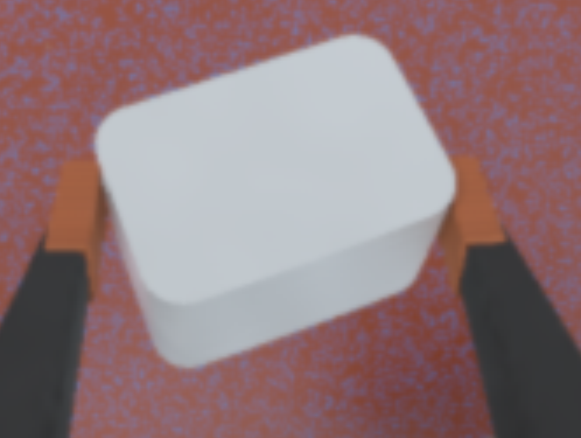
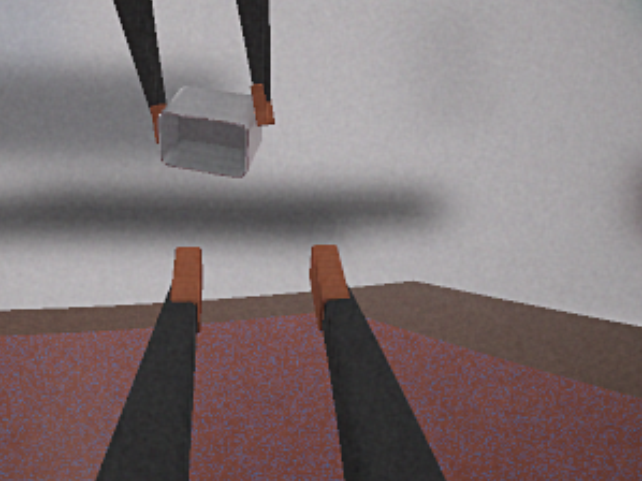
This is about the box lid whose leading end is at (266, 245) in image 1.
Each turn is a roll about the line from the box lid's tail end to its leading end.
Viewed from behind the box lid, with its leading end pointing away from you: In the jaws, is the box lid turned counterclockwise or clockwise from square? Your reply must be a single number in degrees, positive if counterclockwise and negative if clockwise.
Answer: 20

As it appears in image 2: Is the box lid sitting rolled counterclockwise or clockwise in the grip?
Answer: clockwise

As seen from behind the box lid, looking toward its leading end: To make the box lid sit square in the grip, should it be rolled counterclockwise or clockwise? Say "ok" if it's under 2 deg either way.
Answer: clockwise
